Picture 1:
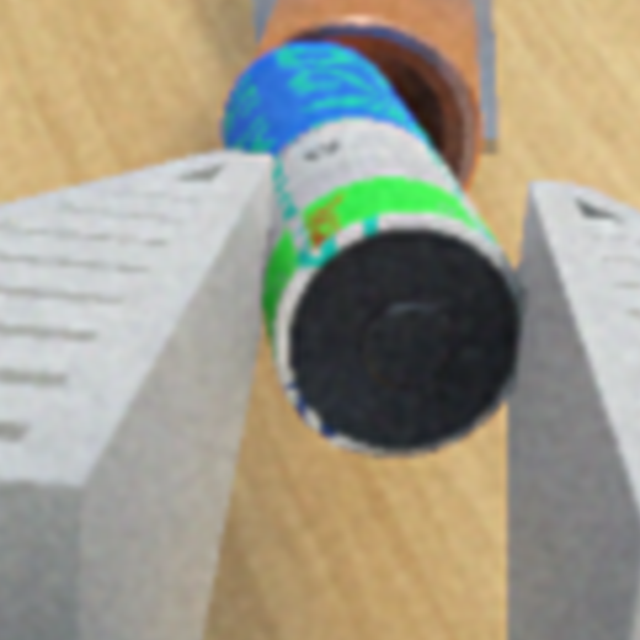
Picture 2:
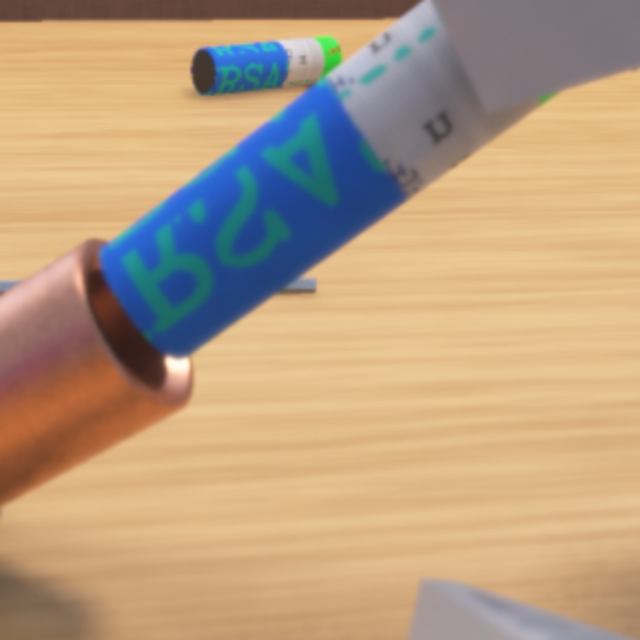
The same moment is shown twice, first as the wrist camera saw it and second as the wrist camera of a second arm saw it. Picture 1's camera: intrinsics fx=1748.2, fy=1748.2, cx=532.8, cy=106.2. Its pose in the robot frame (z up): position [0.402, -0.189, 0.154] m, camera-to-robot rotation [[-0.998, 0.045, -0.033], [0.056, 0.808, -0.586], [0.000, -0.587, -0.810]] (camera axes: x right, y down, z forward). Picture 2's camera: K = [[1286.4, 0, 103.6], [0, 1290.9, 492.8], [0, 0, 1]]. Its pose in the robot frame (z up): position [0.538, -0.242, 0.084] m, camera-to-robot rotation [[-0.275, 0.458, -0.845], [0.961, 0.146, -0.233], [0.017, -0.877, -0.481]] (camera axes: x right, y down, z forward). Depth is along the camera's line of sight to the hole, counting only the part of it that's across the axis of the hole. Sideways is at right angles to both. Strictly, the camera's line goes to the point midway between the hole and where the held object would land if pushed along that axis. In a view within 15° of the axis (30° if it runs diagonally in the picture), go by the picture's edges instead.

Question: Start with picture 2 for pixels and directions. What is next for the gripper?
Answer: Tilt the held object's tail end 5.5° toward the bottom of the picture and 9.8° nearer to the camera, pivoting on its tip. Shift the held object 1 mm toward the bottom of the picture and 4 mm further from the camera. Then guide it straight in.
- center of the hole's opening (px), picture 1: x=357, y=138
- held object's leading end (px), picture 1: x=310, y=126
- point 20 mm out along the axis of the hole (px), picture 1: x=343, y=225
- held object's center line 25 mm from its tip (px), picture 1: x=348, y=212
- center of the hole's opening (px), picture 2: x=139, y=322
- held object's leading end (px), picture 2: x=139, y=306
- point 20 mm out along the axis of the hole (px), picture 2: x=298, y=228
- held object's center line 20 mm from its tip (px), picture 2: x=299, y=188
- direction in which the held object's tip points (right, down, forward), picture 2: [-0.78, 0.53, 0.33]
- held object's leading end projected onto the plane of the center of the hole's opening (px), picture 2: x=120, y=318
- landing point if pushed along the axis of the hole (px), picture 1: x=312, y=116

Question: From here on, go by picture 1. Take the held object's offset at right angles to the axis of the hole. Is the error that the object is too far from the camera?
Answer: No

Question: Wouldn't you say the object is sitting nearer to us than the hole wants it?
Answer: Yes
